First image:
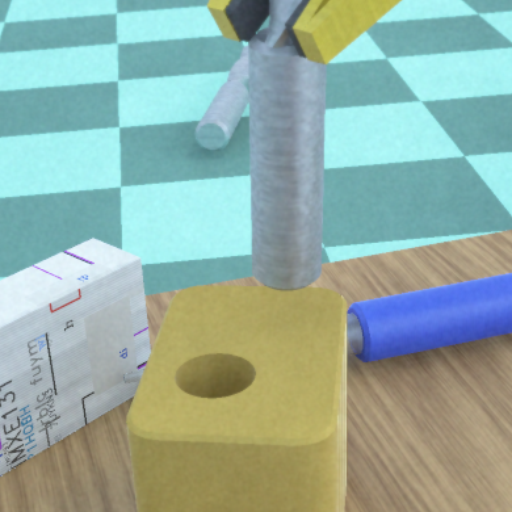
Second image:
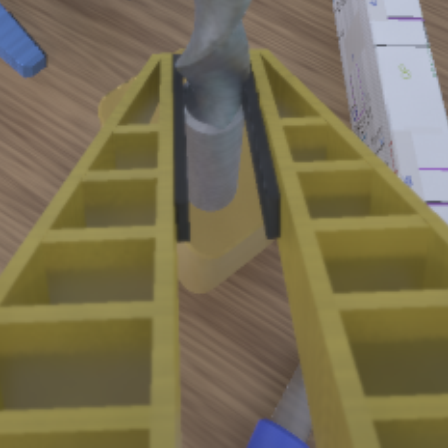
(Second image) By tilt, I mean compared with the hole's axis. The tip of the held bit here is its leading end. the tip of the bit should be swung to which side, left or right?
left

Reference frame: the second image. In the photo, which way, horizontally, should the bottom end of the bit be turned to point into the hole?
Left

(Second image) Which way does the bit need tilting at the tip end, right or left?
Left

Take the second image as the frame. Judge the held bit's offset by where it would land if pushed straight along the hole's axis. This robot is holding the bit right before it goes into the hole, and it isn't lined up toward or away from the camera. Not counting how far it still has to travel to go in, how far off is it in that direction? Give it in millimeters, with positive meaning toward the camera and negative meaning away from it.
+21 mm

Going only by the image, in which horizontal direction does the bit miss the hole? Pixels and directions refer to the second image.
Rightward
